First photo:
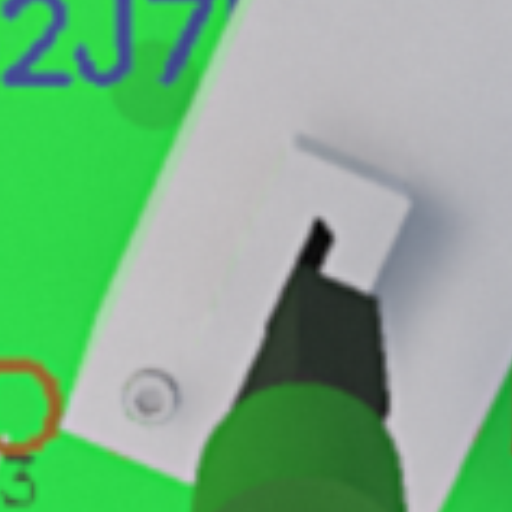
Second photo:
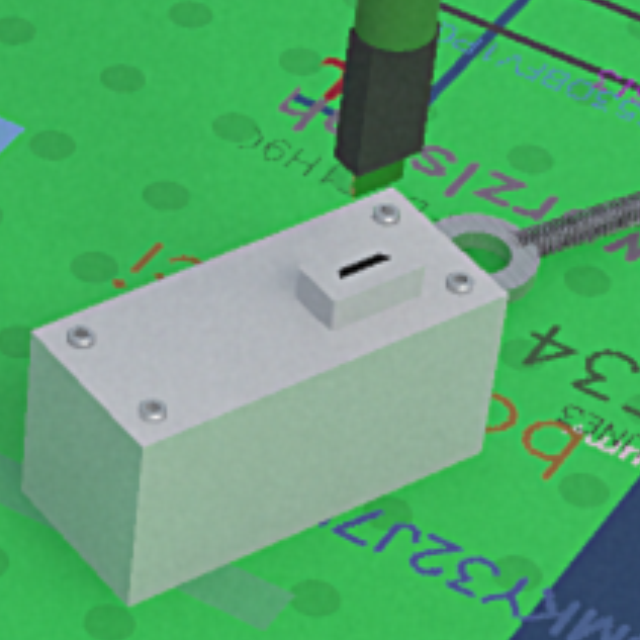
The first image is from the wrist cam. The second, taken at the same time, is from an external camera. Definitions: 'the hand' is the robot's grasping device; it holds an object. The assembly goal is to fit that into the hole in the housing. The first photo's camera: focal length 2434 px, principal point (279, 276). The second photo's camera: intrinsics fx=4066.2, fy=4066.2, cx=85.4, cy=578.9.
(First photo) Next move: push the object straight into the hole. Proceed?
Yes. It's lined up and straight, so slide it straight in.
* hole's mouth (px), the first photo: (302, 278)
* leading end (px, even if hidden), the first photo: (299, 337)
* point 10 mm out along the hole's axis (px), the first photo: (301, 314)
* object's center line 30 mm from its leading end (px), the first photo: (298, 484)
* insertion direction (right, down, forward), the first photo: [0.02, -0.25, 0.97]
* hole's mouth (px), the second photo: (362, 264)
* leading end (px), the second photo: (374, 185)
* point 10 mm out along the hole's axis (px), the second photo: (369, 215)
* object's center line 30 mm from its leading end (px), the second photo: (394, 27)
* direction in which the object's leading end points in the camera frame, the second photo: [-0.05, 0.71, 0.70]
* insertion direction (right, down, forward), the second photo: [-0.06, 0.71, 0.71]
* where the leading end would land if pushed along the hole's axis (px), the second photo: (363, 264)
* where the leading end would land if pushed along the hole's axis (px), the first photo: (301, 279)
